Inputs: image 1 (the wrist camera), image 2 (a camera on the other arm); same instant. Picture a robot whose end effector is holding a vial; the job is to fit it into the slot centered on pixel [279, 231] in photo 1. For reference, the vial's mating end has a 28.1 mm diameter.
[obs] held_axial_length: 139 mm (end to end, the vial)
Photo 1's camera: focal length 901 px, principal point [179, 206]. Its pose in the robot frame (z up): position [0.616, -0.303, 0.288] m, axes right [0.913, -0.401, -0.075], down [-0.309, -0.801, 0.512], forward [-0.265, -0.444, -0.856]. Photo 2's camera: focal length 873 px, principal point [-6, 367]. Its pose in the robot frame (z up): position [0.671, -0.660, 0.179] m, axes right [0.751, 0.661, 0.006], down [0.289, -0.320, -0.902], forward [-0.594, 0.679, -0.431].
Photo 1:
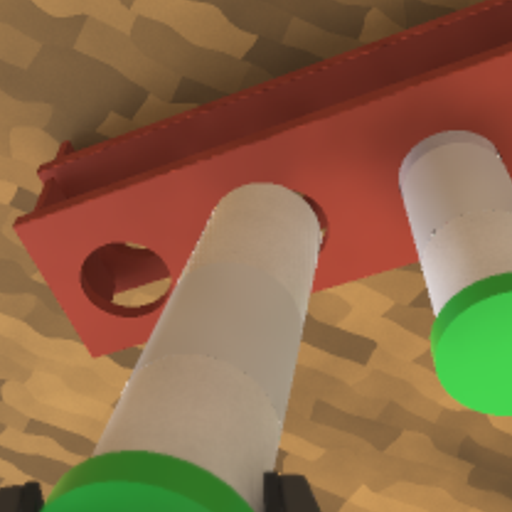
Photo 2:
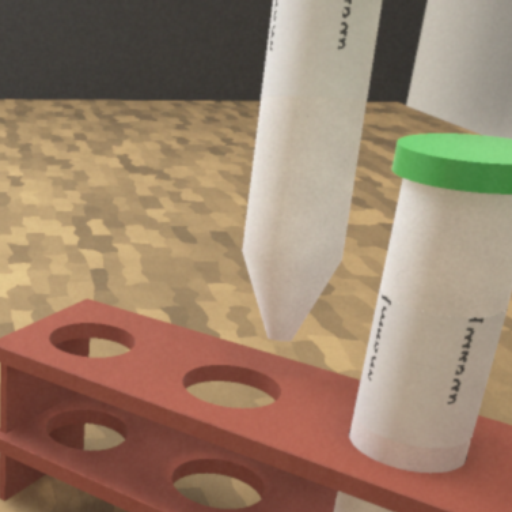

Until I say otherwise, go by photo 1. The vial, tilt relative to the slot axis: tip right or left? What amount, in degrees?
8° right

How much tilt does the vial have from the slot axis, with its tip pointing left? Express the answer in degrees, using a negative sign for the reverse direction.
-8

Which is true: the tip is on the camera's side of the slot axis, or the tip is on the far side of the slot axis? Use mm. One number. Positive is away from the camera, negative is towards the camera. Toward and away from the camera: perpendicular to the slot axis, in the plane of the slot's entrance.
-18.2

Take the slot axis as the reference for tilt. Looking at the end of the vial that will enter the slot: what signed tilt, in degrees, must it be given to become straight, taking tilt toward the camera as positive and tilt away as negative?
8°

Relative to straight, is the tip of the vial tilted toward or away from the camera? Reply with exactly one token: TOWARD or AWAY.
AWAY
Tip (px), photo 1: [277, 197]
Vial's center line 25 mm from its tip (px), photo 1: [264, 234]
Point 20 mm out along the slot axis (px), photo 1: [281, 269]
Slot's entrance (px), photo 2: [231, 385]
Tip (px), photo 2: [279, 338]
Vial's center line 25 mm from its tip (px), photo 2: [291, 255]
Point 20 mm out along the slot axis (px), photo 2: [239, 323]
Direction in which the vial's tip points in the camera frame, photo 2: [-0.05, 0.97, 0.25]
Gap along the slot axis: 11.2 mm
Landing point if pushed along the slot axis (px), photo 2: [274, 371]
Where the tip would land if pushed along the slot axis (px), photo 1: [276, 177]

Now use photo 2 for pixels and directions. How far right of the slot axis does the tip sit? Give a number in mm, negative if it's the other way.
+11.9

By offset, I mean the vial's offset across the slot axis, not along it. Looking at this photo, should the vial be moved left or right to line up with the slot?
It should be moved left.
